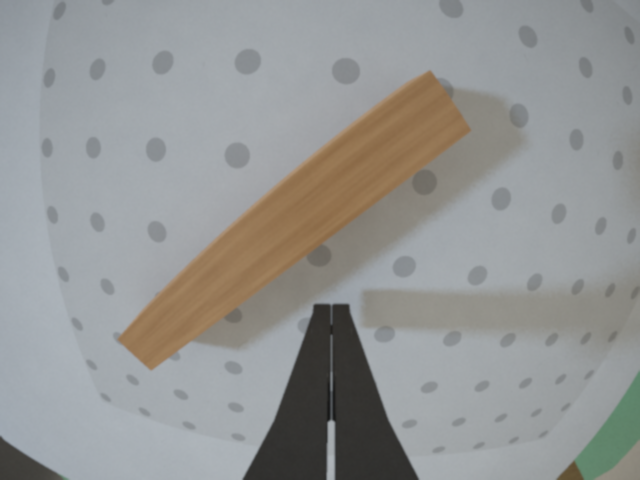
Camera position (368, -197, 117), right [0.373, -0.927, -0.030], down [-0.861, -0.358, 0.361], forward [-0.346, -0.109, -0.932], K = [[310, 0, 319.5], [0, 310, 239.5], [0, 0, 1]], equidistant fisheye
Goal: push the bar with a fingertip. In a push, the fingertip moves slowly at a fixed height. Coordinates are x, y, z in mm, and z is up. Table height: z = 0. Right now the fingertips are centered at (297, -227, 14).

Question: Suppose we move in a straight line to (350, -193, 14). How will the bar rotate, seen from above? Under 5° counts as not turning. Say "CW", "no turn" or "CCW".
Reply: CCW

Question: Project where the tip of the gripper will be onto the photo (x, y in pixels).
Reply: (298, 172)

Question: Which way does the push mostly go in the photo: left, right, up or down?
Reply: up

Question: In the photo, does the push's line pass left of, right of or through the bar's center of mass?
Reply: Right of it
